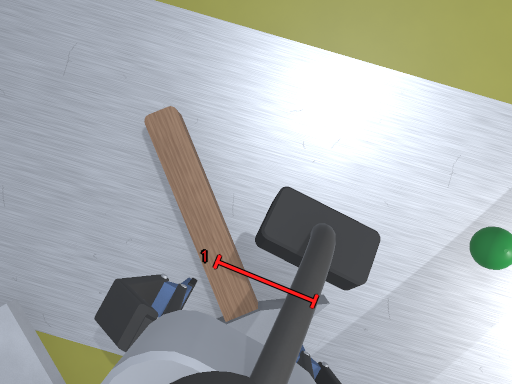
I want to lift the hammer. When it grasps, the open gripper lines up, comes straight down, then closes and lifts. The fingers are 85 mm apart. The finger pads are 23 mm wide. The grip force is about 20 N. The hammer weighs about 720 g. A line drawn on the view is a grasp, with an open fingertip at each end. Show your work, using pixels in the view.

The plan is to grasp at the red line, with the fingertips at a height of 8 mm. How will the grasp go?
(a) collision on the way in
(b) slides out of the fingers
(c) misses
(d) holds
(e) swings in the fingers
Open fingertips: (217, 261) and (314, 301)
Way in: a finger hits the hammer at (325, 307).
Answer: a
